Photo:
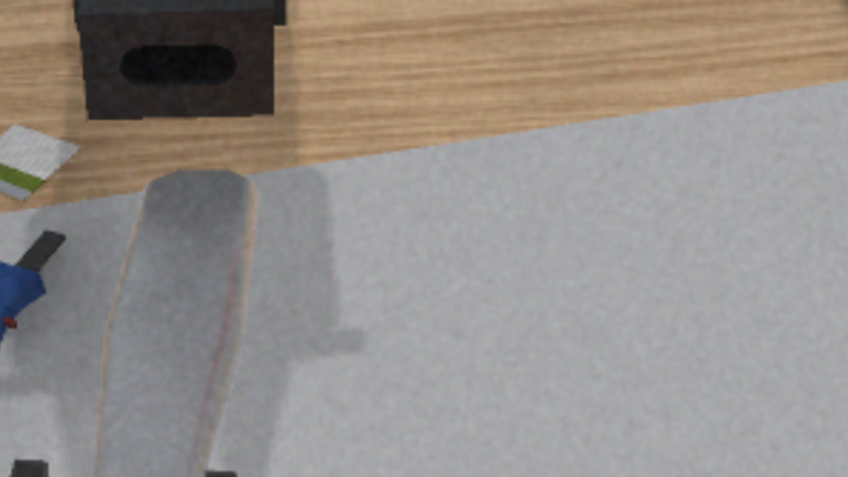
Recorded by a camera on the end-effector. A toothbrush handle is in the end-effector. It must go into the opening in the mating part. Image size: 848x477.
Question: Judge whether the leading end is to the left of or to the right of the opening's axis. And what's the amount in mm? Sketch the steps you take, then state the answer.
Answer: Leading end at [203, 180], opening at [178, 66]
Gap along the axis ≈ 25.1 mm
Pushed straight in, it lands at [204, 64]
Its miss has a component of 25.7 px right
Scale that way ≈ 8.16 px/mm
Offset = 25.7 / 8.16 = 3.1 mm
Final answer: right, 3.1 mm

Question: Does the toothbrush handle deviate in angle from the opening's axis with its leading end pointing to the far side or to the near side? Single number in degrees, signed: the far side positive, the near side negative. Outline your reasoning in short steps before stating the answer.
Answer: If it were straight, the toothbrush handle would be seen about 34° from end-on
It's seen about 26° from end-on
Its back end leans 34 - 26 = 8° to the near side, so its leading end points to the far side
Final answer: 8
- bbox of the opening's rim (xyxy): [120, 44, 235, 87]
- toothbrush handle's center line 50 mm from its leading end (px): [155, 441]
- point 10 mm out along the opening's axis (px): [176, 109]
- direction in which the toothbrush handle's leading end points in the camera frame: [0.06, -0.48, 0.88]
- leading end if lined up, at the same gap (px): [174, 181]
